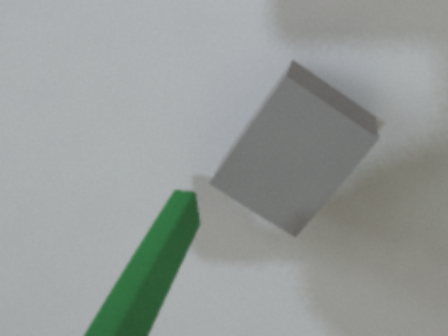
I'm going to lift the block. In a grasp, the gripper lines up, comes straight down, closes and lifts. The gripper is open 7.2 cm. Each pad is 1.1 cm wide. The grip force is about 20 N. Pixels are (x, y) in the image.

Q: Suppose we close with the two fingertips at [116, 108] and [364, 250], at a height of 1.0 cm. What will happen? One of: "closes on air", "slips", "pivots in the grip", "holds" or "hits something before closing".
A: holds
